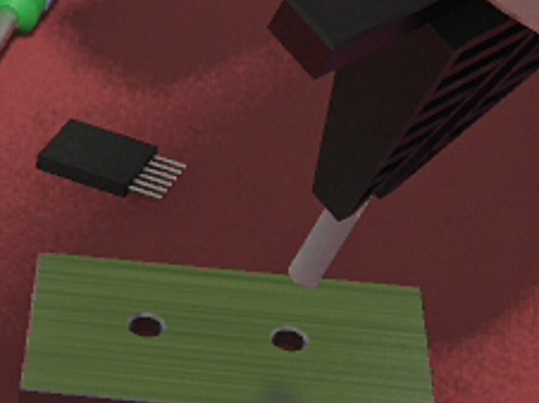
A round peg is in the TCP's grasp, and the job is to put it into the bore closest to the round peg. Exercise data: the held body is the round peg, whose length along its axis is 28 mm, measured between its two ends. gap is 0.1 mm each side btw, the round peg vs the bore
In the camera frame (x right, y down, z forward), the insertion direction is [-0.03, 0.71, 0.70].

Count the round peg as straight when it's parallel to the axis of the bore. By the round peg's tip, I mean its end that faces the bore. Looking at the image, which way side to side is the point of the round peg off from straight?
Left
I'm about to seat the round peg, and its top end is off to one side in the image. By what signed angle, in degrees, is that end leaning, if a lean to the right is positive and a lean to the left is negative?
16°
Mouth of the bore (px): [289, 338]
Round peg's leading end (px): [301, 277]
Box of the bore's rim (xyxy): [272, 327, 305, 349]
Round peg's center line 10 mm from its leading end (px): [328, 235]
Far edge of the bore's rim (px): [291, 328]
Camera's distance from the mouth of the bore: 30.2 cm
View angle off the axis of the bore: 50°
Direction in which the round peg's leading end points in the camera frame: [-0.30, 0.65, 0.70]
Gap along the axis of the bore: 13.8 mm
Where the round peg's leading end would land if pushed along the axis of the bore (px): [288, 338]
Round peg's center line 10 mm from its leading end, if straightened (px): [311, 231]
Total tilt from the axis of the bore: 16°
